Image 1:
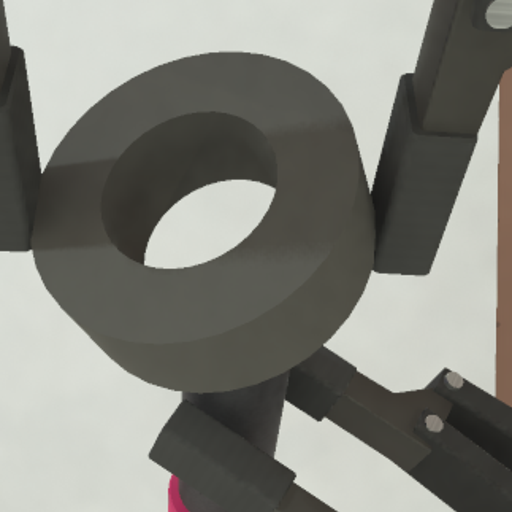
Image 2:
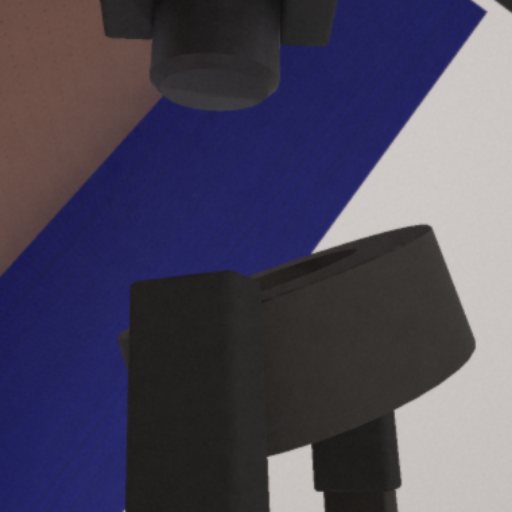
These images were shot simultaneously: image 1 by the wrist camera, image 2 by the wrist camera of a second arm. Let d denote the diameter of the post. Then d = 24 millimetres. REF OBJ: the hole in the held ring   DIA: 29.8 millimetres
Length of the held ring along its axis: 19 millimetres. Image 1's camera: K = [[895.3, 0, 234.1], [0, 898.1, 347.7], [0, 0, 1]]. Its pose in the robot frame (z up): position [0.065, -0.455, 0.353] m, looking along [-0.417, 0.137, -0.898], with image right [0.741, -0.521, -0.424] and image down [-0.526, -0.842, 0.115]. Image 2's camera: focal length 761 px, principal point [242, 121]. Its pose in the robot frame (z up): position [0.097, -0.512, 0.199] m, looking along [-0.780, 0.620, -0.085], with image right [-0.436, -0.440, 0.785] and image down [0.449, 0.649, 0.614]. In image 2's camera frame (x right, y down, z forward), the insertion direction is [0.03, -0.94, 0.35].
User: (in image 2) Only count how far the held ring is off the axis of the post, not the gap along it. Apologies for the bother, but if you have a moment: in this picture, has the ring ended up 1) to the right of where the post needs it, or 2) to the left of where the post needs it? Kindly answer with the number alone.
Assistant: 1

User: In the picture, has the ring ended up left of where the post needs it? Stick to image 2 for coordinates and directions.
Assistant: No

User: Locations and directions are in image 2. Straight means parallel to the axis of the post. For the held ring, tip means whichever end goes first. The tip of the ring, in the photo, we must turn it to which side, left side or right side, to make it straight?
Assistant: right

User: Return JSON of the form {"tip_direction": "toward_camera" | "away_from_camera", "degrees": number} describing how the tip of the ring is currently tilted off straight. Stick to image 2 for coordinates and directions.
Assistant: {"tip_direction": "toward_camera", "degrees": 13}

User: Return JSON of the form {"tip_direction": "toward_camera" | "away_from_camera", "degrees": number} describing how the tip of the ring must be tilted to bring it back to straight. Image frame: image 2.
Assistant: {"tip_direction": "away_from_camera", "degrees": 13}
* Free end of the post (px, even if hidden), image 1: [239, 332]
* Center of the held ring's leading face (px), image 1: [222, 249]
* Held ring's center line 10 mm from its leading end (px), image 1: [205, 218]
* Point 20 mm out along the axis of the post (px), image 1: [247, 265]
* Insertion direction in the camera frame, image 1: [-0.07, 0.65, 0.76]
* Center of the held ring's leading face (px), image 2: [273, 278]
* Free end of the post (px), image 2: [213, 91]
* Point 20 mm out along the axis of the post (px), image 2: [208, 196]
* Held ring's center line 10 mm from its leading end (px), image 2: [294, 335]
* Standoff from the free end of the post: 34 mm
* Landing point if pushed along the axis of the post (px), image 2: [277, 94]
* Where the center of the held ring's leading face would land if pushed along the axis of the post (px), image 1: [213, 369]

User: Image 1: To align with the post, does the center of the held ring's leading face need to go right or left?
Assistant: Right

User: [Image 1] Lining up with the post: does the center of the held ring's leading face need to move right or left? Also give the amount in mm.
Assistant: 5 mm right
